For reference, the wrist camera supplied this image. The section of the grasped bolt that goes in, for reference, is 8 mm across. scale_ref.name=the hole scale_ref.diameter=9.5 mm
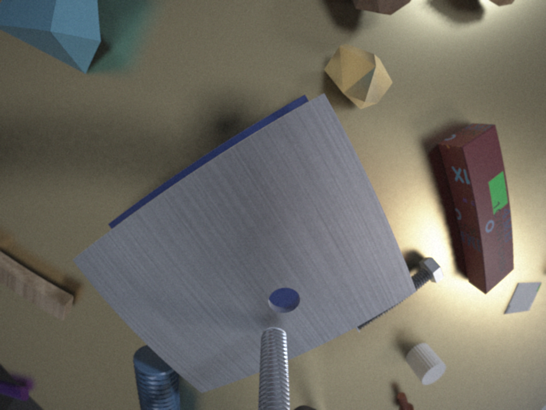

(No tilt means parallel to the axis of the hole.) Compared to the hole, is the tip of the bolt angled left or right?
Right.
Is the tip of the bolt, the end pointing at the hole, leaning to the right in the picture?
Yes
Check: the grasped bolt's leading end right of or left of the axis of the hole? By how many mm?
left, 4.4 mm
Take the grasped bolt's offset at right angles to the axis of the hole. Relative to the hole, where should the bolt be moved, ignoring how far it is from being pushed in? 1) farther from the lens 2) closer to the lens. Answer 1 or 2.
2
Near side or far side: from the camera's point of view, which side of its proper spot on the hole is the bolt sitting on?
Far side
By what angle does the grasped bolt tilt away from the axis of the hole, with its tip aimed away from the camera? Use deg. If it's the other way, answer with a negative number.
-3.9
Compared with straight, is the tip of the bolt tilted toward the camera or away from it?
The tip is tilted 3.9° toward the camera.
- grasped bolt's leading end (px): x=273, y=335
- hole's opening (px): x=284, y=300
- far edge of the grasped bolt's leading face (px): x=274, y=343
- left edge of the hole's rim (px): x=268, y=302
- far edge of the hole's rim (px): x=285, y=312
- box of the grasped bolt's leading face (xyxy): [261, 326, 286, 343]
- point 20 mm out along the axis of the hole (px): x=291, y=347
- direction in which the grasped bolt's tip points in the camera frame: [0.00, -0.37, 0.93]
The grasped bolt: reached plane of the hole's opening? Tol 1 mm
no
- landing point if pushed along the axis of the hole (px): x=273, y=327
